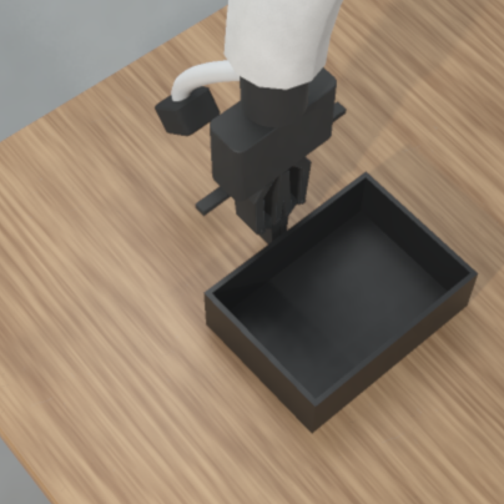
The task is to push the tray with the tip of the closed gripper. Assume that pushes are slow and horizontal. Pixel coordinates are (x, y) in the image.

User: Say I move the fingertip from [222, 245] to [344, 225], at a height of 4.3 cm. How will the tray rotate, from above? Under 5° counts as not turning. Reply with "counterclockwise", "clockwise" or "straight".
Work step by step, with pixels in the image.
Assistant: In the image, it goes mostly right.
The center of mass is at [338, 304]. Projected to the push's height, it's at [341, 287].
The push's line passes above the center of mass.
Pushing right, above the center of mass, turns it clockwise.
Answer: clockwise
